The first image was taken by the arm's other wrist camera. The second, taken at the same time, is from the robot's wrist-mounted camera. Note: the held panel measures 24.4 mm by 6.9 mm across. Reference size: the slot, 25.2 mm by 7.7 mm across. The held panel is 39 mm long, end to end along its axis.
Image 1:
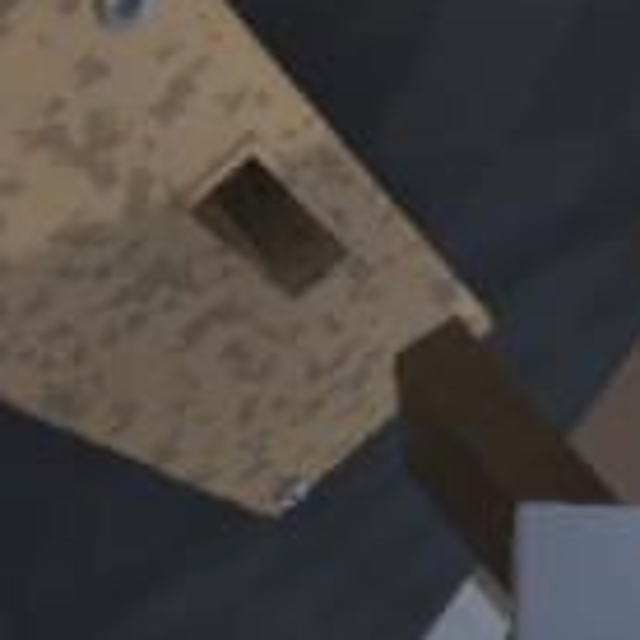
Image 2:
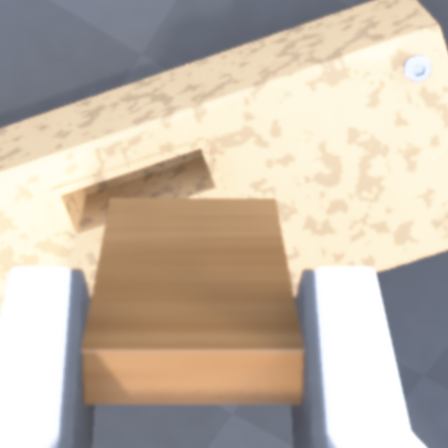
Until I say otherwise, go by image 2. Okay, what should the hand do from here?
Roll the held panel 20 deg anticlockwise, as seen from its back end. Move the held panel 8.9 mm to the left and 4.7 mm away from the viewer. Then slide it straight in.
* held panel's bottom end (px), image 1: (427, 397)
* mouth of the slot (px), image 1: (275, 234)
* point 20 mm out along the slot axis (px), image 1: (398, 388)
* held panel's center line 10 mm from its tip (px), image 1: (492, 474)
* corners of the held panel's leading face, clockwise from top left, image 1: (391, 354), (456, 313), (457, 432), (403, 469)
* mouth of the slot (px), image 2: (137, 191)
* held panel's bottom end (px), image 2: (192, 218)
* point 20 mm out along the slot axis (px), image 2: (130, 249)
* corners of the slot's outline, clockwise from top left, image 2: (59, 195), (201, 147), (216, 188), (76, 234)
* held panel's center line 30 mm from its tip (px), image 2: (192, 332)
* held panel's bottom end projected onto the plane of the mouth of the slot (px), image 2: (192, 169)
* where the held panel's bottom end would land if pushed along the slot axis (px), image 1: (319, 264)
